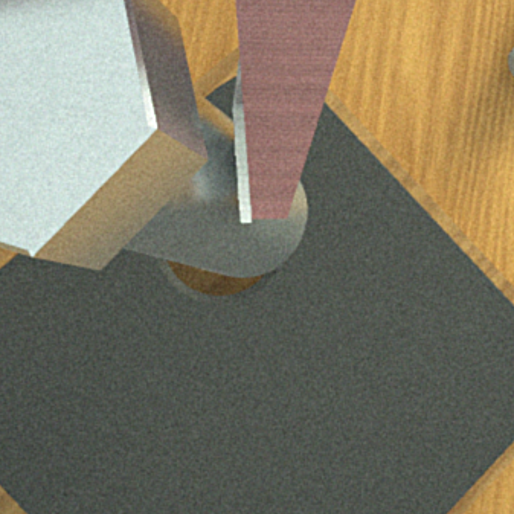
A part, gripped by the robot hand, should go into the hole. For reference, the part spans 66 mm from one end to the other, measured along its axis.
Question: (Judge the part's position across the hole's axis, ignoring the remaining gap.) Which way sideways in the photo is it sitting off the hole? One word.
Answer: right
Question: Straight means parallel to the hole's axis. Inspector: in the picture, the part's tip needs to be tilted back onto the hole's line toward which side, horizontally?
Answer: Left
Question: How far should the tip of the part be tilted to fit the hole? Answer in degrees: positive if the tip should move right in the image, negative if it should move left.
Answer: -21°
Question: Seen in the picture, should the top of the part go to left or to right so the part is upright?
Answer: right
